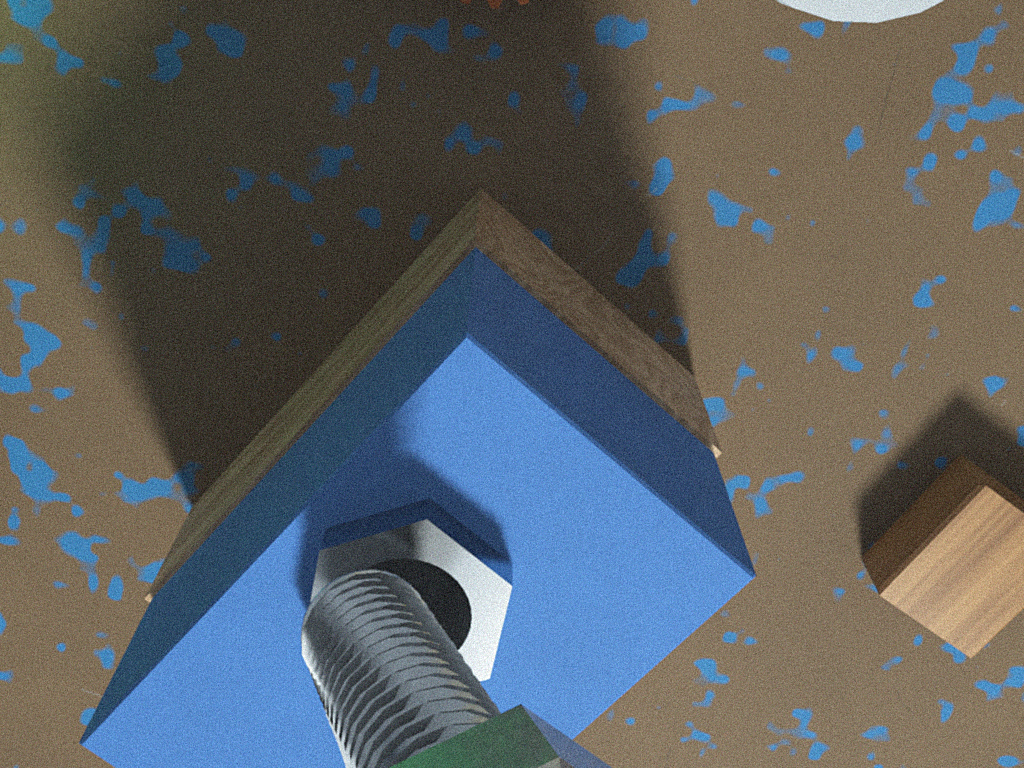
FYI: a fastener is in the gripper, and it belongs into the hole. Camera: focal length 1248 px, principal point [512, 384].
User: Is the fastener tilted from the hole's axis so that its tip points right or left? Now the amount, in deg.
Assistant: 16 degrees left

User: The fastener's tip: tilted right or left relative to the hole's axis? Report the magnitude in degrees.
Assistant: 16 degrees left

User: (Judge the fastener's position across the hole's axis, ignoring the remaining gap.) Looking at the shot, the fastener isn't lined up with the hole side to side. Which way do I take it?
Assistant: Right

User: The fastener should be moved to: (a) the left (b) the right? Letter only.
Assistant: b

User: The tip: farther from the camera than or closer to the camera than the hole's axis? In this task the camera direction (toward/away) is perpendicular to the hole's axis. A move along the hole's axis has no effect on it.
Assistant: closer

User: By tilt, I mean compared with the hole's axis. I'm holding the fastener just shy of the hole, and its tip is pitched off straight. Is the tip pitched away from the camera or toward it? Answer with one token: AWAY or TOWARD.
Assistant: AWAY

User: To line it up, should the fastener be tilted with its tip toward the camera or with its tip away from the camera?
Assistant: Tilt it 13° with its tip toward the camera.

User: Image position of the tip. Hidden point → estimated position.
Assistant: [363, 628]

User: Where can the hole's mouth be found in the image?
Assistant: [406, 615]

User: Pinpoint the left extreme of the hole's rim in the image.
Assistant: [341, 605]

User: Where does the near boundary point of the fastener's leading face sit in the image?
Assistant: [369, 571]

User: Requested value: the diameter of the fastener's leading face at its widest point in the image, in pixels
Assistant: 122

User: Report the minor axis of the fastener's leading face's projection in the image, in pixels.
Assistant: 108

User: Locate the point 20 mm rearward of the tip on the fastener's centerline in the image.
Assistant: [393, 685]

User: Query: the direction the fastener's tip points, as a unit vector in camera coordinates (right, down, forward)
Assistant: [-0.32, -0.21, 0.93]

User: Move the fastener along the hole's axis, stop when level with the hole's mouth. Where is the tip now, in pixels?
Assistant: [368, 603]

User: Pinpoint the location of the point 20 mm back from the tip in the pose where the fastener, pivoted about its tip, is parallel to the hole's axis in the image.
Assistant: [346, 710]
